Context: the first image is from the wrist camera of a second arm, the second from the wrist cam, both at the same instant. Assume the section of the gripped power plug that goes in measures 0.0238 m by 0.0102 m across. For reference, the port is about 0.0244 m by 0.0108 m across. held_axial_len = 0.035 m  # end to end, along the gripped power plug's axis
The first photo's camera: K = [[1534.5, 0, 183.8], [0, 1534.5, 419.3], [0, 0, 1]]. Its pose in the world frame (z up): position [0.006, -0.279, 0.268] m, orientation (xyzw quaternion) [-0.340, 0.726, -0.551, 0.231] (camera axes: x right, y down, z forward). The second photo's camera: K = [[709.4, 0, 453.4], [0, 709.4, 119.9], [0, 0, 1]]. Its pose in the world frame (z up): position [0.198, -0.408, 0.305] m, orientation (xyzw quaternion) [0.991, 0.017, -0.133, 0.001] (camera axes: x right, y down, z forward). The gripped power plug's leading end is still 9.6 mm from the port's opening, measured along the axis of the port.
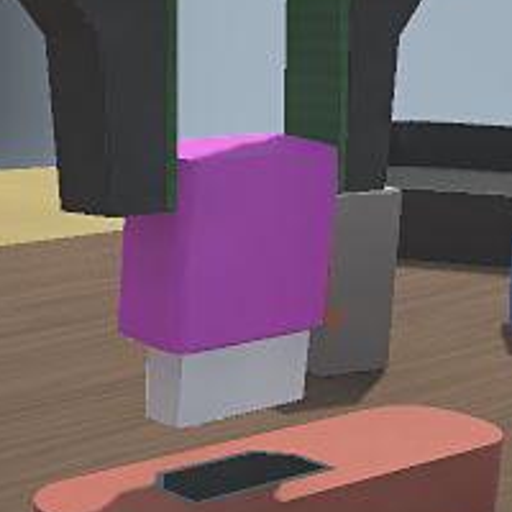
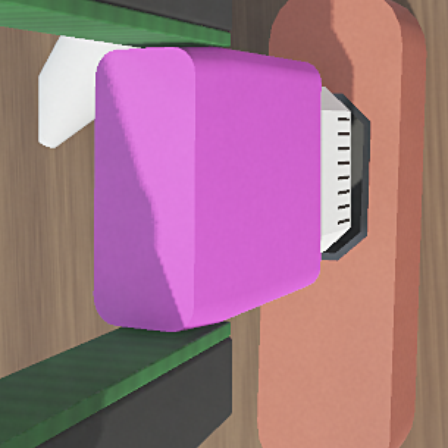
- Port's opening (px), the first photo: (236, 473)
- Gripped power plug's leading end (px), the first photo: (215, 404)
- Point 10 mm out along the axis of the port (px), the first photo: (239, 403)
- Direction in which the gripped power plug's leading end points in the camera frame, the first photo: [-0.07, 0.94, 0.33]
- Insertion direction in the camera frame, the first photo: [-0.04, 0.96, 0.29]
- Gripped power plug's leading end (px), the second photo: (319, 168)
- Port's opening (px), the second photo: (330, 176)
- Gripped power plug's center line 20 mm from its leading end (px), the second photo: (236, 177)
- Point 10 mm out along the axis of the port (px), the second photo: (301, 181)
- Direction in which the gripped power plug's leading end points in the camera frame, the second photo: [0.32, 0.01, 0.95]
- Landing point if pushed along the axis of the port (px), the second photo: (346, 164)
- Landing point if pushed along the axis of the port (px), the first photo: (212, 471)

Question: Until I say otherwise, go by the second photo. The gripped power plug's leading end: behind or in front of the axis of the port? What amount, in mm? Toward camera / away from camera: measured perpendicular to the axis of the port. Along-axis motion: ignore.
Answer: In front, 3.0 mm

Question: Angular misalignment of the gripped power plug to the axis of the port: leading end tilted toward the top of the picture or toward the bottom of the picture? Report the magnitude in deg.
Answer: Down, 1 degree

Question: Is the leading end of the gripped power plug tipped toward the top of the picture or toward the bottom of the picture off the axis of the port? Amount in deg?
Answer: Down, 1 degree

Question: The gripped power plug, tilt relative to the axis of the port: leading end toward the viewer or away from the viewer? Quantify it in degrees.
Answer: Toward, 3 degrees

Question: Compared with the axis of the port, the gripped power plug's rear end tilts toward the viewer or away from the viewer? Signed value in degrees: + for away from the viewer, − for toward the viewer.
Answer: +3

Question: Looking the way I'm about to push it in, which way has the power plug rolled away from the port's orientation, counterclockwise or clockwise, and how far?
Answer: Counterclockwise, 2°.

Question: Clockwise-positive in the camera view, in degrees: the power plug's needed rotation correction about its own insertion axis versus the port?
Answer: 2°

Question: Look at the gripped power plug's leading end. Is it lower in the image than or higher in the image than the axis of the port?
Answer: Higher

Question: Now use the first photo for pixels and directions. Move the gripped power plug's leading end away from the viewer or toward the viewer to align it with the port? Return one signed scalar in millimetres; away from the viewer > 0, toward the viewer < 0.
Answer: -0.5
